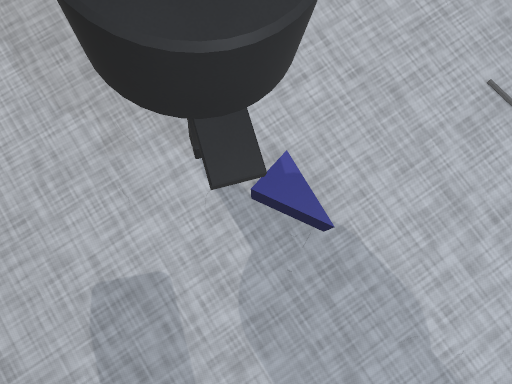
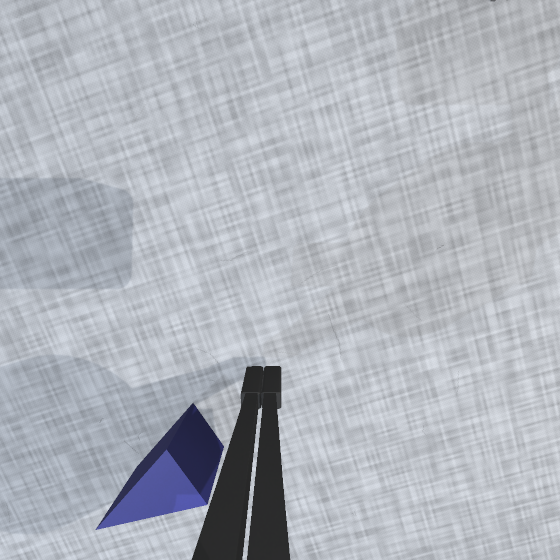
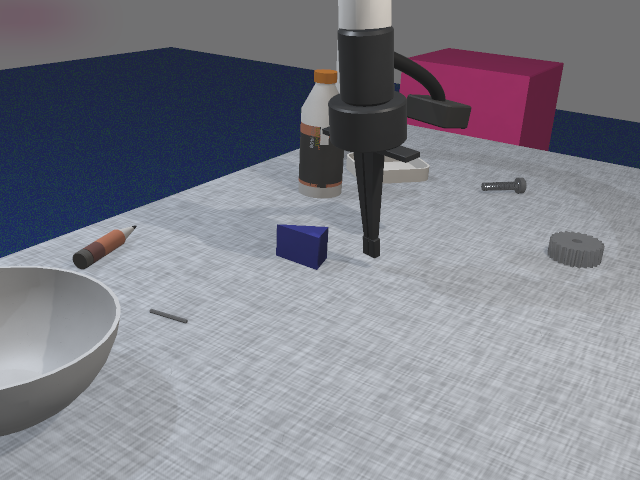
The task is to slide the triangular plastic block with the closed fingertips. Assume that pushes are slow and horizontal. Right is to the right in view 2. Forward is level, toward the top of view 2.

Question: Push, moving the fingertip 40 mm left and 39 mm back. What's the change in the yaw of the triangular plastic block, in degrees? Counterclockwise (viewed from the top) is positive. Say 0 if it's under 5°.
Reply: 0

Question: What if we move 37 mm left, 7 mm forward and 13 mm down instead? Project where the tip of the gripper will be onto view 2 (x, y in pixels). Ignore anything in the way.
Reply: [199, 350]

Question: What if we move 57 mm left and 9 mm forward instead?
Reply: [152, 355]

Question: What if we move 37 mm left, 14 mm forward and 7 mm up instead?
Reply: [185, 353]

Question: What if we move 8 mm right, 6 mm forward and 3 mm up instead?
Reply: [279, 365]

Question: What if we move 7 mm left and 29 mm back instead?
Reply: [250, 424]
